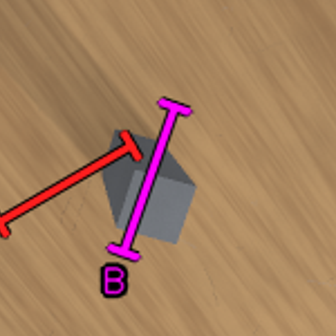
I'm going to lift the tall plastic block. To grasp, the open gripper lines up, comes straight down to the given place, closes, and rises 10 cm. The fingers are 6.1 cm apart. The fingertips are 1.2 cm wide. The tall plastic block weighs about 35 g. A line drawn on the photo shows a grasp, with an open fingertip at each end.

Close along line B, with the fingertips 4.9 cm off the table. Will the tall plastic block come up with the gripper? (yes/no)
yes
